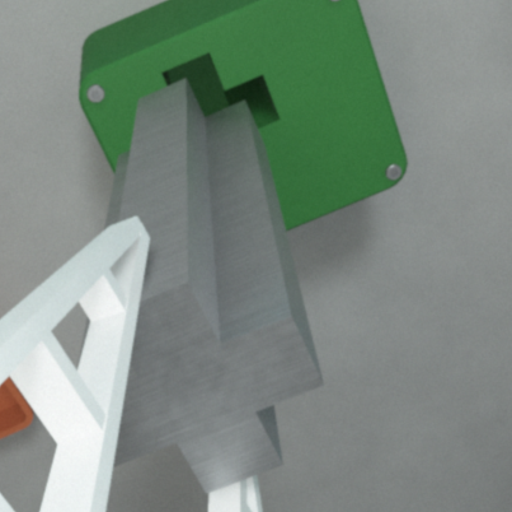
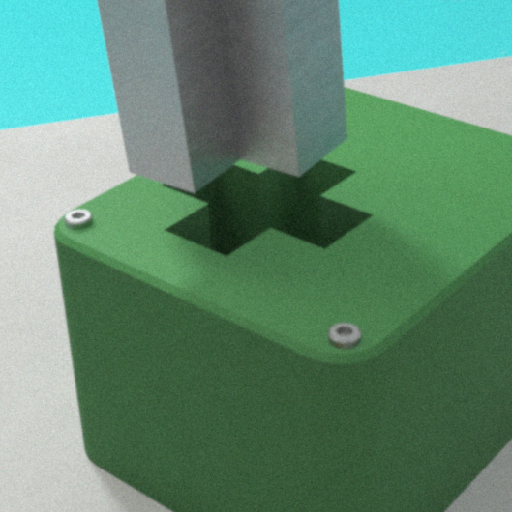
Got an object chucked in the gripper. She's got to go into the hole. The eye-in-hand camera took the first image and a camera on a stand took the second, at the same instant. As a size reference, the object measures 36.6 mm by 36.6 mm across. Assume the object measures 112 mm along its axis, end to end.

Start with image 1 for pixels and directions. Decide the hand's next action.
Swing the object's tail end 5° right, pivoting on its leading end. Twist it 2° clockwise, as seen from its tail end. Move the object 7.1 mm right. Then guide it straight in.
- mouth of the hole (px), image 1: (210, 122)
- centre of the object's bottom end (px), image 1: (192, 150)
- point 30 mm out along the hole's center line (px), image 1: (223, 159)
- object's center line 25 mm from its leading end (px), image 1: (192, 184)
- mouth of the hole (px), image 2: (264, 199)
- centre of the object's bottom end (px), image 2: (233, 132)
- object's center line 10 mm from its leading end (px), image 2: (226, 77)
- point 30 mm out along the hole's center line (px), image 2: (260, 39)
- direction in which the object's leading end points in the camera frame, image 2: [0.10, 0.82, 0.56]
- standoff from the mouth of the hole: 15.8 mm
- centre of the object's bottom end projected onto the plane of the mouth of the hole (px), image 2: (236, 214)
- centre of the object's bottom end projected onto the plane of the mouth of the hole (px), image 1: (186, 131)

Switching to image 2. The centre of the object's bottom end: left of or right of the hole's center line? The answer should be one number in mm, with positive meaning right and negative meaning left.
-5.0
